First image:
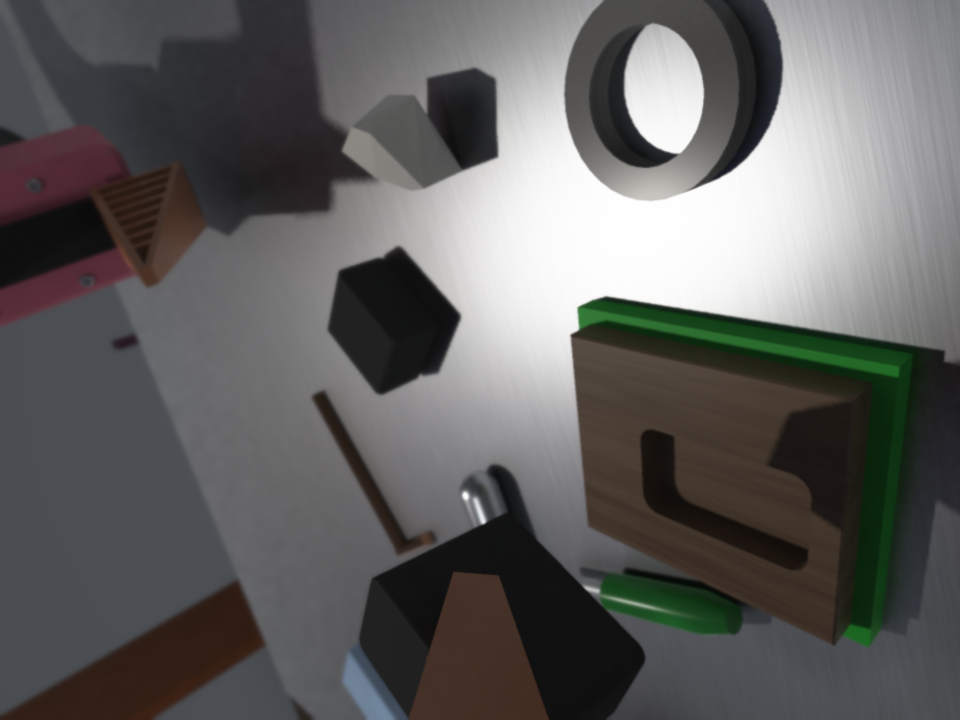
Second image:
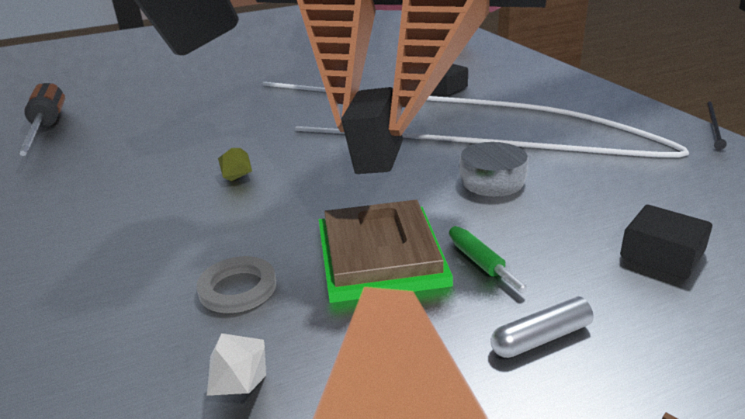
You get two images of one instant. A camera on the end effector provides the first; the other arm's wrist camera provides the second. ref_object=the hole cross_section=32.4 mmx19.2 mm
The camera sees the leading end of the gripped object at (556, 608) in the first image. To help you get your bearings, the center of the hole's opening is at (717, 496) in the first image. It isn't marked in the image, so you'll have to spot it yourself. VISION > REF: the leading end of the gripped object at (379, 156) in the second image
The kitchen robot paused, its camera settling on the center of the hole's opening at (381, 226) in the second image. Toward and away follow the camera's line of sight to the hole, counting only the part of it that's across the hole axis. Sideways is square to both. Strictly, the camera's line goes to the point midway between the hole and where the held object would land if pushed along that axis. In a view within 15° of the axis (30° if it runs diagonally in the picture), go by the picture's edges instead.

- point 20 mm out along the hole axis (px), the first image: (652, 554)
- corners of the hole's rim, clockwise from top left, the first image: (639, 424), (812, 480), (806, 577), (643, 508)
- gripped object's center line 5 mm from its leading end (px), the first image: (533, 623)
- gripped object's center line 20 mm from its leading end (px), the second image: (370, 113)
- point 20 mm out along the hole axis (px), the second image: (379, 189)
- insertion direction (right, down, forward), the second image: [0.05, 0.86, 0.51]
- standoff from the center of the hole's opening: 38.6 mm
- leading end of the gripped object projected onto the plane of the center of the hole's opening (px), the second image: (383, 231)
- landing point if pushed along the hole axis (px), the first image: (696, 489)
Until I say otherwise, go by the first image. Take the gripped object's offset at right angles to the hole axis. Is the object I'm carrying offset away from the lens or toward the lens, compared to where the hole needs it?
It's offset away from the lens.
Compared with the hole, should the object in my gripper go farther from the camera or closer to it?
It should go closer to the camera.
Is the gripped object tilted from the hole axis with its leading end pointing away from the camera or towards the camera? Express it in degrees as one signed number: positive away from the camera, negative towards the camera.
7
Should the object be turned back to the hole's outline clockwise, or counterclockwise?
counterclockwise
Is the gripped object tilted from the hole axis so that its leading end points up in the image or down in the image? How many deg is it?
down, 5°
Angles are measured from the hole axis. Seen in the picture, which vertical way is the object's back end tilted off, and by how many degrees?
Up, 5°
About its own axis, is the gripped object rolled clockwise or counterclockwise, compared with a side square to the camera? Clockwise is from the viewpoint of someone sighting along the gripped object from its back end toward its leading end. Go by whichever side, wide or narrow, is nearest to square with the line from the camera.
counterclockwise
